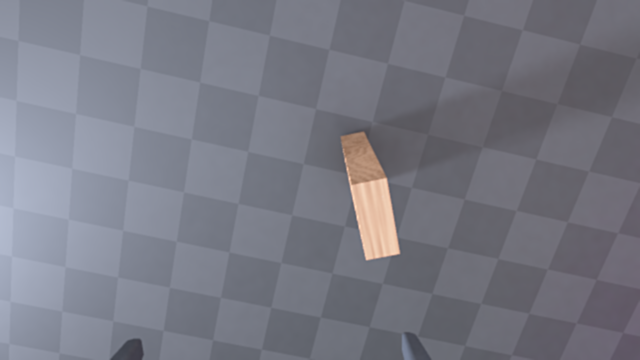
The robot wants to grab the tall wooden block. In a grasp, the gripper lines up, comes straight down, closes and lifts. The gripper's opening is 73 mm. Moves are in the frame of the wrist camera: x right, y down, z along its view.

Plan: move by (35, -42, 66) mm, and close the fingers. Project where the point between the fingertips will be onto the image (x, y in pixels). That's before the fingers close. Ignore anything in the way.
(369, 190)

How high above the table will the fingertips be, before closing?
48 mm

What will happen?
It's held firmly, and lifts cleanly.

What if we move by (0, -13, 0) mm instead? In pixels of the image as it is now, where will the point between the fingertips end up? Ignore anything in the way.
(272, 298)

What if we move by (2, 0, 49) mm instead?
(289, 298)

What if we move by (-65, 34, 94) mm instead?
(160, 342)
